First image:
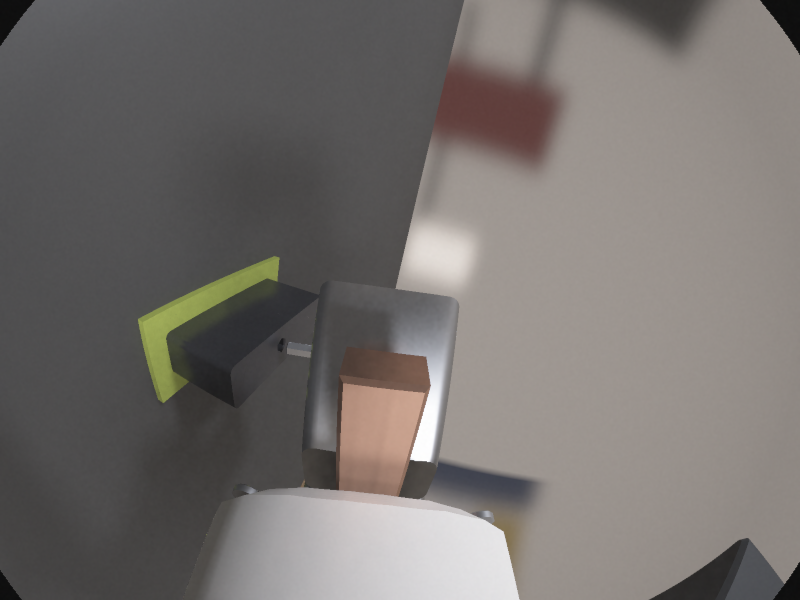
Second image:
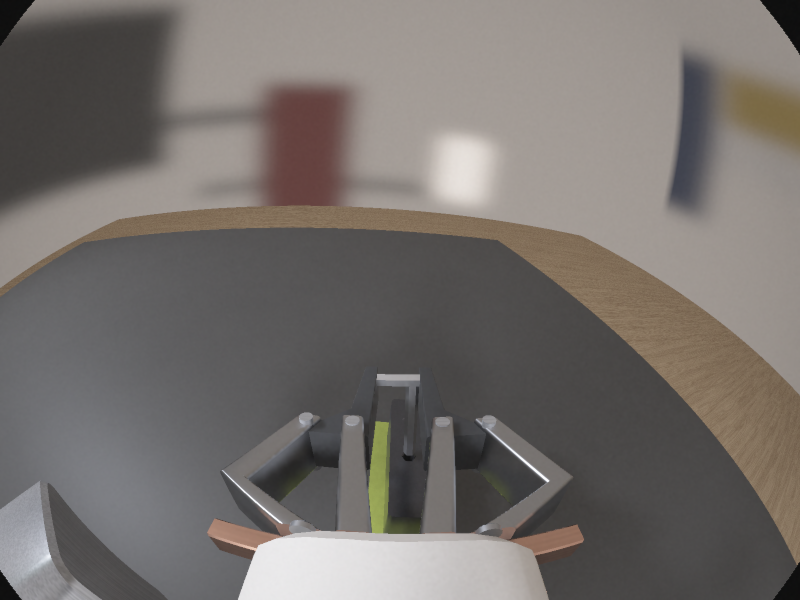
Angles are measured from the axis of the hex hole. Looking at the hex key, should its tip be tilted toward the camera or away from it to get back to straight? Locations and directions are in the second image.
away
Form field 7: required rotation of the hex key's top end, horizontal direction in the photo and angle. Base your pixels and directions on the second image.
Right, 7°
